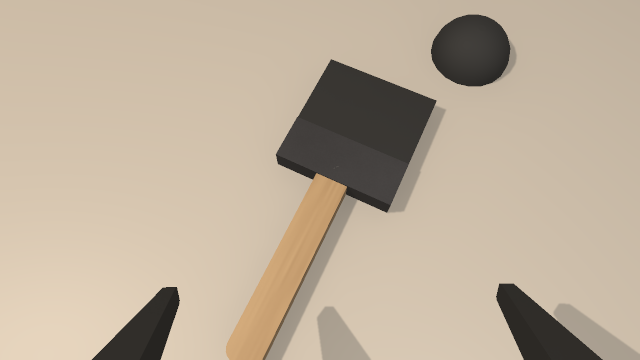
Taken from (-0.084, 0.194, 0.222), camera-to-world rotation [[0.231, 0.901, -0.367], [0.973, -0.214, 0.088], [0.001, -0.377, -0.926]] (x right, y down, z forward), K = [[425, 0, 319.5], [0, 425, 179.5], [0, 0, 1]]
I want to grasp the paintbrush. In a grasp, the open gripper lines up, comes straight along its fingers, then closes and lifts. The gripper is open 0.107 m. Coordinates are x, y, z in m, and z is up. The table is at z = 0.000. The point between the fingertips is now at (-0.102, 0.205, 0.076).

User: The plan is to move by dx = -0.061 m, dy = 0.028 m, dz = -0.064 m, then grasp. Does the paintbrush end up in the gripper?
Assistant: No.

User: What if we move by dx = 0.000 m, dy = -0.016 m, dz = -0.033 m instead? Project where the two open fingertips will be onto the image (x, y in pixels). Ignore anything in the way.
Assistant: (163, 313) and (429, 310)

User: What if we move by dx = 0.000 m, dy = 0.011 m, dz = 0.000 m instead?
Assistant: (210, 285) and (528, 282)

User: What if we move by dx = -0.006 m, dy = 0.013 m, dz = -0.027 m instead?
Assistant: (230, 278) and (497, 275)

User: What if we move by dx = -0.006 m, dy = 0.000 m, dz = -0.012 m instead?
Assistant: (186, 281) and (479, 278)
